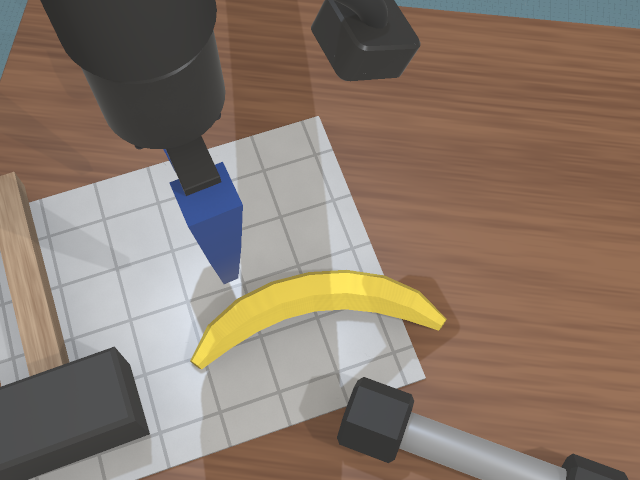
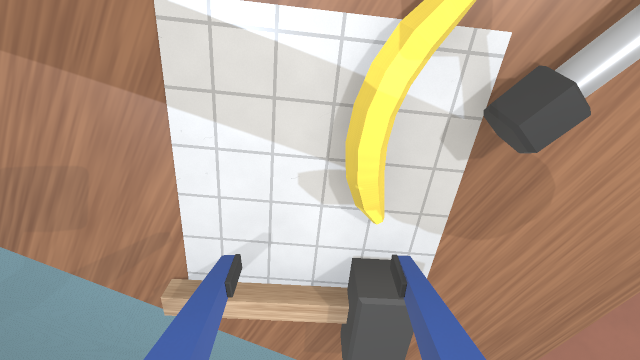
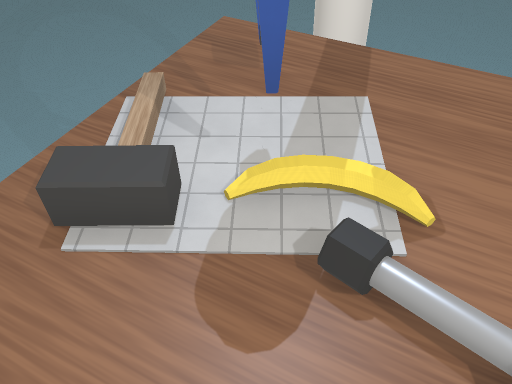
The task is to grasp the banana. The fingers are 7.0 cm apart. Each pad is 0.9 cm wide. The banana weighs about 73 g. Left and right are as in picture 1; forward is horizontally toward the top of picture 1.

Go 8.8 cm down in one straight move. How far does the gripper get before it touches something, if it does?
About 7.5 cm
